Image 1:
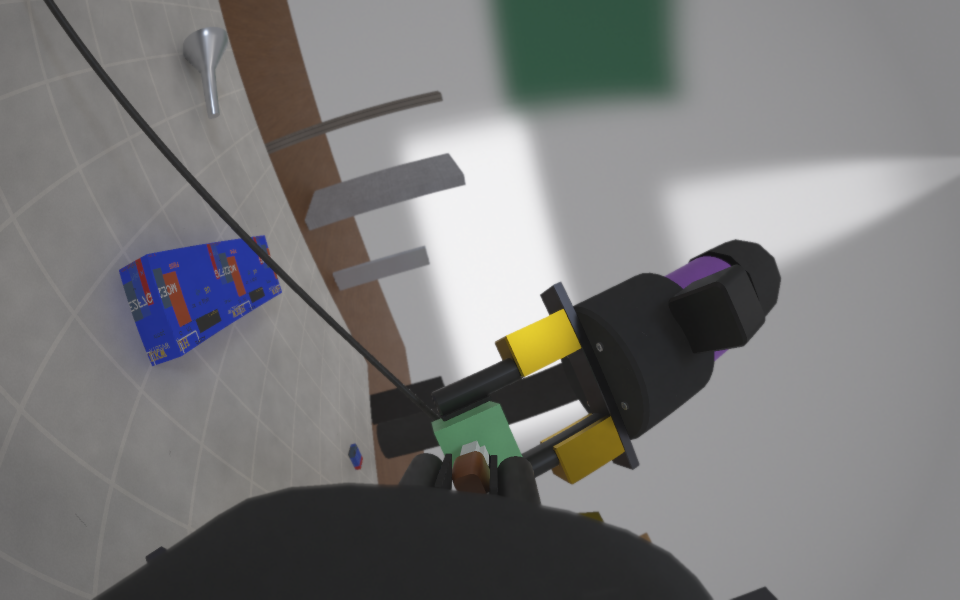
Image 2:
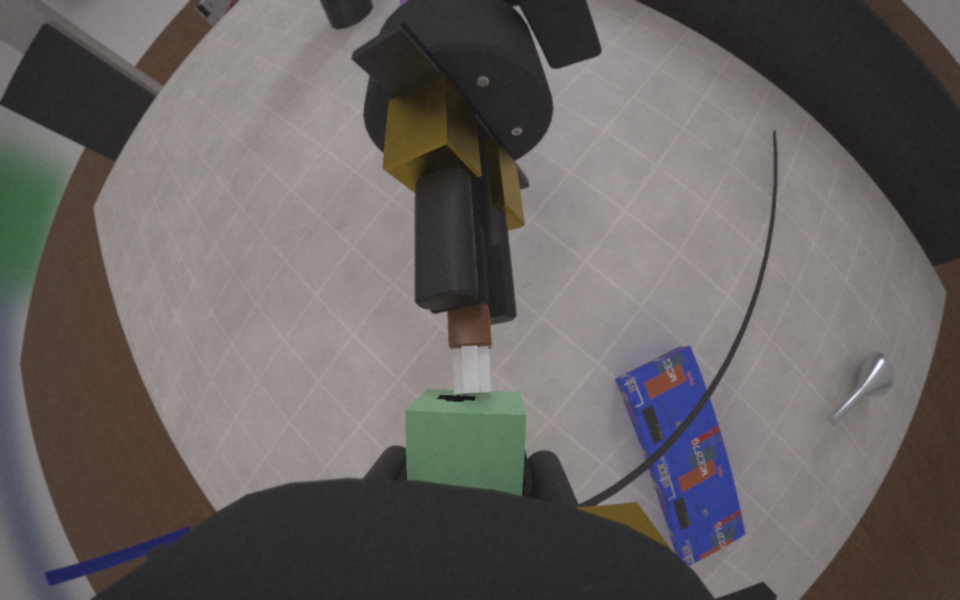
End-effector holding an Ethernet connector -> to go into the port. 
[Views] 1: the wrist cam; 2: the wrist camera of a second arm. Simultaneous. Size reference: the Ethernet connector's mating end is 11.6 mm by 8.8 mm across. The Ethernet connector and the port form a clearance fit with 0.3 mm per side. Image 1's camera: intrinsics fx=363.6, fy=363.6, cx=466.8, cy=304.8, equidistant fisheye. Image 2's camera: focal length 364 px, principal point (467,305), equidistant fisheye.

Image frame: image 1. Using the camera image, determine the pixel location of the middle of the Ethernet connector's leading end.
(474,454)
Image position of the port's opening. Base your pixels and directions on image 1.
(479,464)
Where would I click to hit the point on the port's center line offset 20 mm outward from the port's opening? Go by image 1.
(488,475)
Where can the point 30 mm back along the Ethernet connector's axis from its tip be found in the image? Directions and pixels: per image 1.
(470,485)
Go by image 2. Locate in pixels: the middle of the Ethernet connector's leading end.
(473,394)
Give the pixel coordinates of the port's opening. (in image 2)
(456,397)
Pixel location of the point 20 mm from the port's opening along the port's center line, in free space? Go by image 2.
(457,336)
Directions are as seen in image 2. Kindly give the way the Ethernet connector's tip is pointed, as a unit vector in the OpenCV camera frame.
[0.06, 0.96, -0.28]
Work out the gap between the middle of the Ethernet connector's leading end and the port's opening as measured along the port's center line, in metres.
0.0014 m
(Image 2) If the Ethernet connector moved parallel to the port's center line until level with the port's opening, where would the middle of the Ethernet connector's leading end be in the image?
(473,398)
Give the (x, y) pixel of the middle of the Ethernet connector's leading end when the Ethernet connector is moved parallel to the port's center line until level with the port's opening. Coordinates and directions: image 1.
(474,453)
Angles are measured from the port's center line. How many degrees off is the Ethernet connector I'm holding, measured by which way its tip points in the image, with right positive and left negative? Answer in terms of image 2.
4°
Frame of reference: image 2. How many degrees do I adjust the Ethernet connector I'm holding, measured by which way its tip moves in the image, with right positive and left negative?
-4°
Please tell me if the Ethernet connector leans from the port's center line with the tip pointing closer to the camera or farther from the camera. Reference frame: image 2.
Closer
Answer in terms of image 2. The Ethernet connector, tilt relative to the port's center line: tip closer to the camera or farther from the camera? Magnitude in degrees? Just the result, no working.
Closer, 15 deg
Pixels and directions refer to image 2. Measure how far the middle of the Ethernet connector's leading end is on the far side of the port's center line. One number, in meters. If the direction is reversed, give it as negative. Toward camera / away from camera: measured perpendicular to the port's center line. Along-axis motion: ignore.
-0.0003
